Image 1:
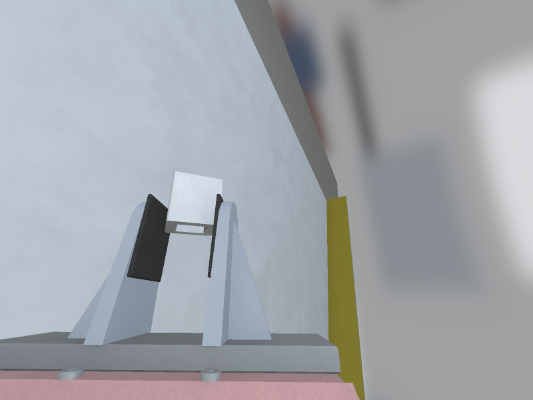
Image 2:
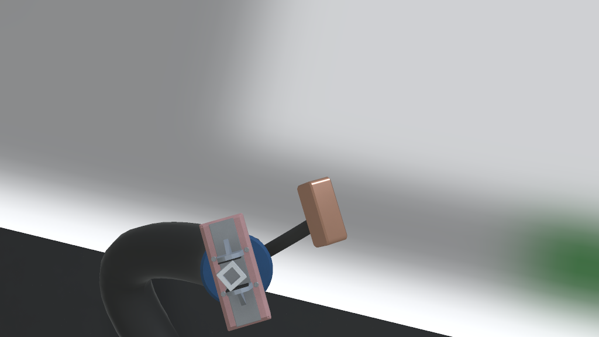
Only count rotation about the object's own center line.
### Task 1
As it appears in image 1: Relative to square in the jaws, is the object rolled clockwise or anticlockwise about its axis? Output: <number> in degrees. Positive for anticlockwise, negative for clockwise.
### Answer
-26

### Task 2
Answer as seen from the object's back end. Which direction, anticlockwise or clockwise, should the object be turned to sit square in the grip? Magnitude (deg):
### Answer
Anticlockwise, 26°

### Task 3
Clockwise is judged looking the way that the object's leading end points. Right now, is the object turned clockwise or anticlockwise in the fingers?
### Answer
Clockwise

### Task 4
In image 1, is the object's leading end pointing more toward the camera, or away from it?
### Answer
Away

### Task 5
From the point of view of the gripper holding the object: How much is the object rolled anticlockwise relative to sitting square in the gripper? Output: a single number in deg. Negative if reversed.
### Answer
-26
